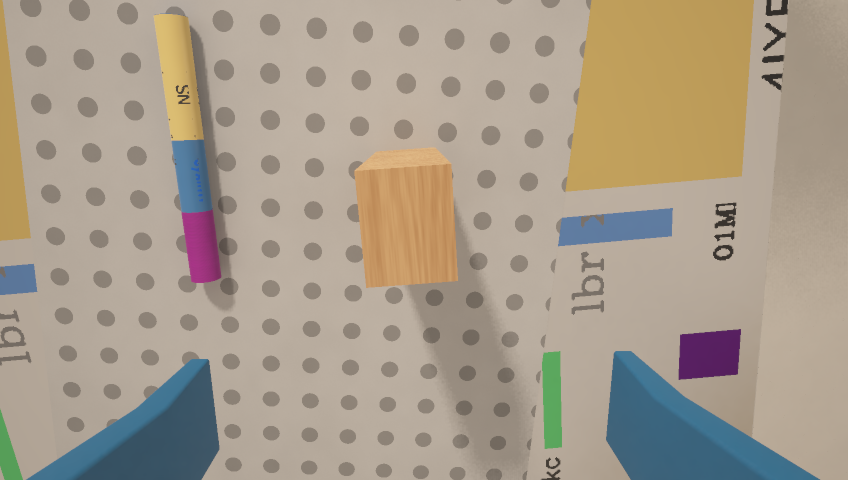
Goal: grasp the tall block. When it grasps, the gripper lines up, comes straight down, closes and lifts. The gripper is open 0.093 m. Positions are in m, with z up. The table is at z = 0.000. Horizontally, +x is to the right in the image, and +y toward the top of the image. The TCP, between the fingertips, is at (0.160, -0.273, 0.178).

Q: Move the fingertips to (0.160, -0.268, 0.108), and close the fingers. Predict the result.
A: It's held firmly, and lifts cleanly.

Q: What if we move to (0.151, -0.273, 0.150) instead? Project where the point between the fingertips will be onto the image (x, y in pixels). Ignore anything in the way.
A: (384, 348)

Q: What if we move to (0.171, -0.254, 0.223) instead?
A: (494, 458)

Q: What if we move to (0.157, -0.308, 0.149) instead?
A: (405, 449)

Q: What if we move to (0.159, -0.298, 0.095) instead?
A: (410, 343)

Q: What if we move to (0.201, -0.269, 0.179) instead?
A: (590, 386)

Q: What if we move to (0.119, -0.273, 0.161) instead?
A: (260, 367)

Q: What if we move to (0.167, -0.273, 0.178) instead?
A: (443, 401)

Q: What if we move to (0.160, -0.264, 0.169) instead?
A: (413, 347)
